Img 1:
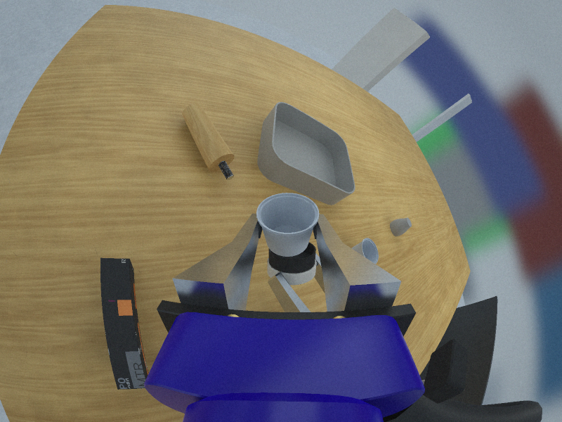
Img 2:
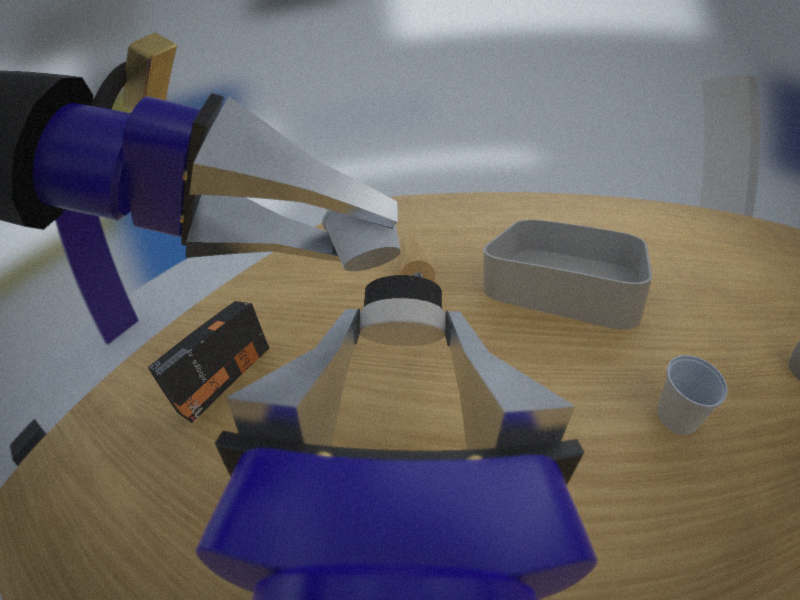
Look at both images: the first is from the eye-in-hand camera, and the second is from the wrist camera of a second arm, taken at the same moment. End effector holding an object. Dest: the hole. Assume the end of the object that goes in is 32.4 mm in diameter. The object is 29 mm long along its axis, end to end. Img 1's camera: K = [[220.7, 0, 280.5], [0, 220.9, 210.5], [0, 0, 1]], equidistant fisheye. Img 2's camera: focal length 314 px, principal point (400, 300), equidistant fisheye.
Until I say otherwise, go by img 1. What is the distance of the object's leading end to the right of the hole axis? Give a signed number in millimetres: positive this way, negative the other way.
-4.2
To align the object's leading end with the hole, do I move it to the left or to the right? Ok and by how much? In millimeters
Right, 4.2 mm
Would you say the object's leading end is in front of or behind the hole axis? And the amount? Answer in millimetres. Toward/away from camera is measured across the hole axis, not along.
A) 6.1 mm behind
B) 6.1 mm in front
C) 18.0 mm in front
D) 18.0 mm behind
C
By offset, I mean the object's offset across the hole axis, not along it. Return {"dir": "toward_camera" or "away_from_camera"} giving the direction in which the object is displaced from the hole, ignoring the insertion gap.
{"dir": "toward_camera"}
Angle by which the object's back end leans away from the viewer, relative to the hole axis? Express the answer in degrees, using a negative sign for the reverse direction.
-23.3
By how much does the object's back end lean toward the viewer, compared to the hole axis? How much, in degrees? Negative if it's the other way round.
23.3
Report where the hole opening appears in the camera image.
(292, 248)
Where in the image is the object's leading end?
(287, 240)
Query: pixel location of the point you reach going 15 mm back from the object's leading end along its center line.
(287, 226)
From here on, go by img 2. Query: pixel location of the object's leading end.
(372, 259)
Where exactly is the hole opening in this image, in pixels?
(403, 292)
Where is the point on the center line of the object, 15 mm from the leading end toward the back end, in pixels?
(364, 235)
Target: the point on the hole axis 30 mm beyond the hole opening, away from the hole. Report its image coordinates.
(404, 245)
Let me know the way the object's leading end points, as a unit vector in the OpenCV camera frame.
[0.30, 0.94, -0.15]
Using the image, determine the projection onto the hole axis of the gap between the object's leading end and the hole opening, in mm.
16.0 mm
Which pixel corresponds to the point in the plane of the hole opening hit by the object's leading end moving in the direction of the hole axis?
(370, 286)
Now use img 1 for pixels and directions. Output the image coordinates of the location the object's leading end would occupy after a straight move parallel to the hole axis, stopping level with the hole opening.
(286, 258)
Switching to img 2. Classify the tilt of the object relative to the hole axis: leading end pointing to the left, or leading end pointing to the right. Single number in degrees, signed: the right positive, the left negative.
19.8
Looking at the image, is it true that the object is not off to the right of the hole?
Yes
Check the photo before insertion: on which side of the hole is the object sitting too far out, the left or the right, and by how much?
The left, 17.5 mm
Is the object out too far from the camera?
No
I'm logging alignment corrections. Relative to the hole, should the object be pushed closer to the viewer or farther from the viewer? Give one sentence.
It should be pushed farther from the viewer.
